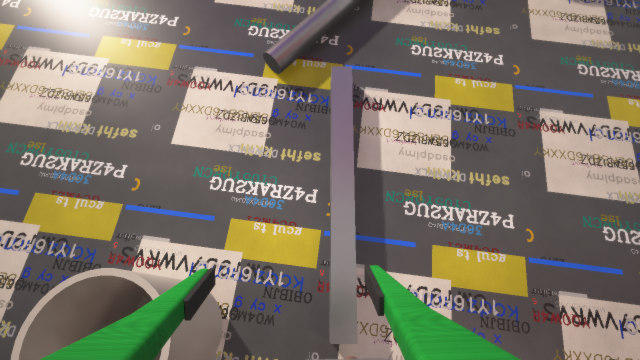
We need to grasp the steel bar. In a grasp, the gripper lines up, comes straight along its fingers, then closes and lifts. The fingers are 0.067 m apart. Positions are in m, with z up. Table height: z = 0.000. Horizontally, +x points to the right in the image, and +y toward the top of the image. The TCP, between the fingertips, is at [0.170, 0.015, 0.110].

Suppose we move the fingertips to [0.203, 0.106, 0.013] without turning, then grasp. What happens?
It's held firmly, and lifts cleanly.

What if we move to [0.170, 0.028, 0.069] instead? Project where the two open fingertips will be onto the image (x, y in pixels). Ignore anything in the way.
[237, 257] and [353, 255]

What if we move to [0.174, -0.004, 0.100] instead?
[225, 319] and [370, 316]

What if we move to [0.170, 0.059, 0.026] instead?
[252, 220] and [345, 219]
